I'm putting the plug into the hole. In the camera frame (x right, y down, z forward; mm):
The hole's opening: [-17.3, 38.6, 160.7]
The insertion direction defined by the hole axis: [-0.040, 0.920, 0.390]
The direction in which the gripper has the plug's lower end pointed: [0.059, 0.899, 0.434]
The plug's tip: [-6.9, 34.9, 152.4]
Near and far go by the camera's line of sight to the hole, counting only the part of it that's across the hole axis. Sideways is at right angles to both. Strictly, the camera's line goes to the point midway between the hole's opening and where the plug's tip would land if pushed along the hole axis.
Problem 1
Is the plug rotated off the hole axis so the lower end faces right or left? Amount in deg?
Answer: right, 6°
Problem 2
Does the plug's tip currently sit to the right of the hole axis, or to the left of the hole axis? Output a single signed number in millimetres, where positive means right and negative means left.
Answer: 10
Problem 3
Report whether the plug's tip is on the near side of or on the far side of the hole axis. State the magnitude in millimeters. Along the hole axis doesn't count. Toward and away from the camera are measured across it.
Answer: near side, 7 mm
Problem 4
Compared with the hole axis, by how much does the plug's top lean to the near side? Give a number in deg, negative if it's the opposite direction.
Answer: 2
